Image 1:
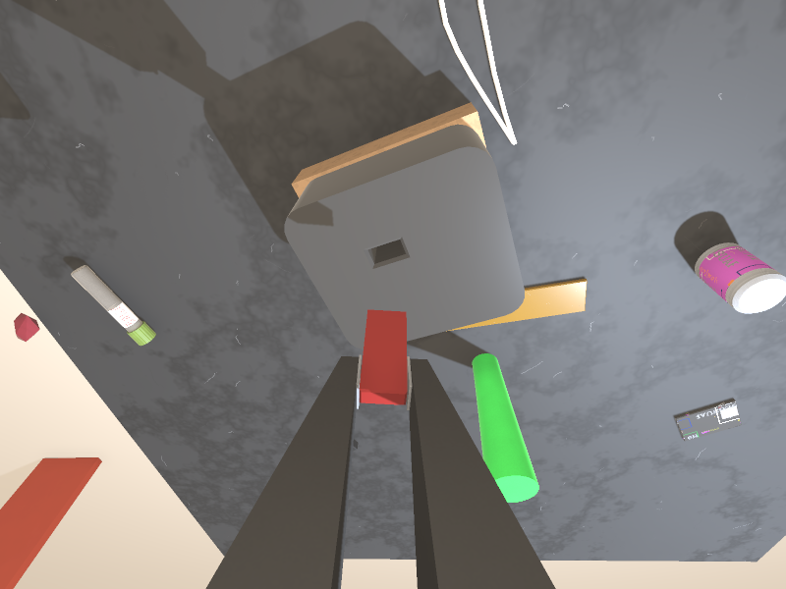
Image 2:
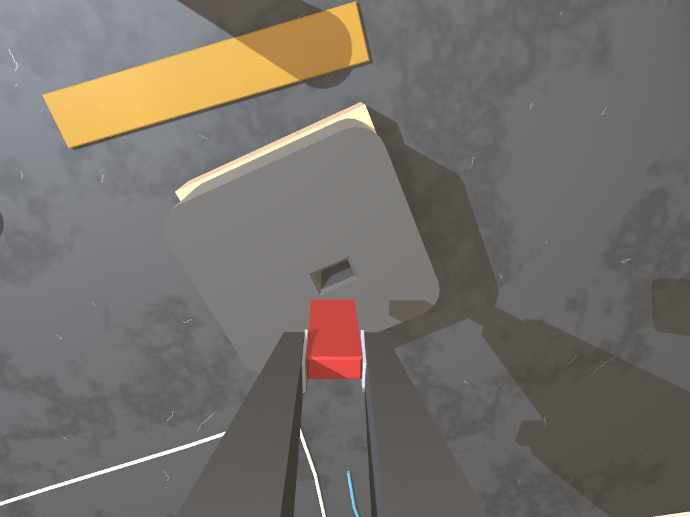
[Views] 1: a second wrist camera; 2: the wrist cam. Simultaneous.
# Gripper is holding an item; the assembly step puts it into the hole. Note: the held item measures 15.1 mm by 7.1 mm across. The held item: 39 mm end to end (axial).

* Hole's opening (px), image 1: (386, 253)
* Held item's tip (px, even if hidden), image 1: (386, 316)
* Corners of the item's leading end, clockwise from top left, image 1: (369, 309), (404, 311), (403, 322), (369, 320)
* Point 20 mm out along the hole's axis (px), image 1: (384, 276)
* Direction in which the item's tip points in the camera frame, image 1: [0.02, -0.62, 0.78]
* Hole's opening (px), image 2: (334, 276)
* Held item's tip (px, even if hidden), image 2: (332, 307)
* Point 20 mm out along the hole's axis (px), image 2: (336, 296)
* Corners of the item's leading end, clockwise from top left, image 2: (313, 300), (352, 300), (351, 315), (313, 315)
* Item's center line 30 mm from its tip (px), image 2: (334, 351)
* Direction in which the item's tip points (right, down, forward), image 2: [-0.04, -0.32, 0.95]
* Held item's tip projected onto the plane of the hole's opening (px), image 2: (329, 264)
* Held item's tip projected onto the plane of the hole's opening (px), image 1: (390, 264)
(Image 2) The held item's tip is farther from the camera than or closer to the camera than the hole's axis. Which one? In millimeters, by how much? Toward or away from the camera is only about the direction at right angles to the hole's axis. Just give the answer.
Closer, 6 mm
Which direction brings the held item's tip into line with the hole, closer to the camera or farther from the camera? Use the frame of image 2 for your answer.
Farther
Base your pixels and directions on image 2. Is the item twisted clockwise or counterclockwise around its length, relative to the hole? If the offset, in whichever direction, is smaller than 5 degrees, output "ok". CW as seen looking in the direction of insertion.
Clockwise
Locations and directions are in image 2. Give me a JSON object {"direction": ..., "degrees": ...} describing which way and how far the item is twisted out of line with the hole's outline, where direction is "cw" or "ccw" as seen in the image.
{"direction": "cw", "degrees": 25}
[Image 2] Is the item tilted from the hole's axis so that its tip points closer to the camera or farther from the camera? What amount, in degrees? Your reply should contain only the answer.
Farther, 3 degrees
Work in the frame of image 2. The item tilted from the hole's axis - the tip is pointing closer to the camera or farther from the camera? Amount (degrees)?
Farther, 3 degrees
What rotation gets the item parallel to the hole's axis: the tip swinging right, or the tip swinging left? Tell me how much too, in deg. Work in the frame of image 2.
Left, 1 degree
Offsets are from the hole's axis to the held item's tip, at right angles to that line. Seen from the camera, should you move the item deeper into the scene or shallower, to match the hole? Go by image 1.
Shallower
